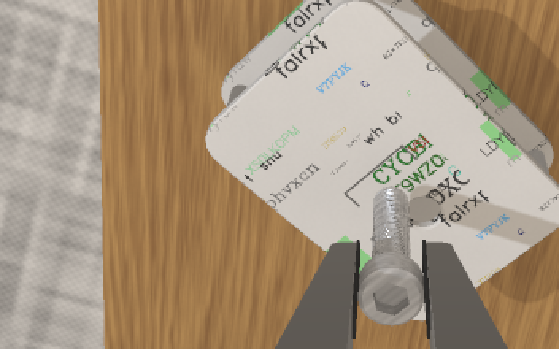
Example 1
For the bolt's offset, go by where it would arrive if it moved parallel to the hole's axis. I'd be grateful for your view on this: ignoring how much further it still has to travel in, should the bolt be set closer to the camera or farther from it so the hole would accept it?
farther
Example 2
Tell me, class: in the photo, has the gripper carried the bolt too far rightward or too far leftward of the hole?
It has carried it too far leftward.
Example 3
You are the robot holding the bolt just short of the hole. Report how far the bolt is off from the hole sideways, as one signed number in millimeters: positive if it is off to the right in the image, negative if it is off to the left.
-7.3 mm
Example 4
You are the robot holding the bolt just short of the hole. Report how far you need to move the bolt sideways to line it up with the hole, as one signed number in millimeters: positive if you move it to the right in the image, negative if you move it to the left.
+7.3 mm
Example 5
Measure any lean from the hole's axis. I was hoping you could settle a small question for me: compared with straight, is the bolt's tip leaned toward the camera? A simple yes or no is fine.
No
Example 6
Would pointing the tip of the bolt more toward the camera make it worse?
No
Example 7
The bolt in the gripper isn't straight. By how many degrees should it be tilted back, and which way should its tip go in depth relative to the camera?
8°, tip toward the camera
